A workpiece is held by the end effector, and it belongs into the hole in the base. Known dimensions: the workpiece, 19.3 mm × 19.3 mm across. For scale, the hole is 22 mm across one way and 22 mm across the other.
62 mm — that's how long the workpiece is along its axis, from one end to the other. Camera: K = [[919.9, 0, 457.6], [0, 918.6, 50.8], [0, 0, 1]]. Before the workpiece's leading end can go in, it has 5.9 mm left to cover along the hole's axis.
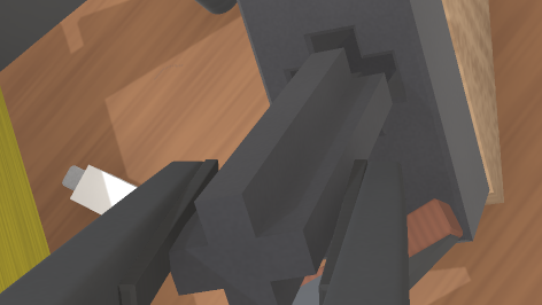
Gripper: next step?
Swing the workpiece's tail end 5.0° left, pivoting on its tip. Then push it straight in.

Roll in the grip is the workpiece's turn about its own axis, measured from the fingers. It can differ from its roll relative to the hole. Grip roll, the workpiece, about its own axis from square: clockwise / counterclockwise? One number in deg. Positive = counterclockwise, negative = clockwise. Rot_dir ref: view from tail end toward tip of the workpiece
12.8

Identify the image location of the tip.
[340, 97]

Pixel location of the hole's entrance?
[345, 85]

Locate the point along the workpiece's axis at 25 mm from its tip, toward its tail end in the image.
[308, 149]

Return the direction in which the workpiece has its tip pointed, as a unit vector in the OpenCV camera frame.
[0.09, -0.31, 0.95]

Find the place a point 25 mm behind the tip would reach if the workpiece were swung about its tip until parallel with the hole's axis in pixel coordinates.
[296, 151]

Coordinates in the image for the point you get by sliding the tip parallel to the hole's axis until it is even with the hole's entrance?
[349, 86]
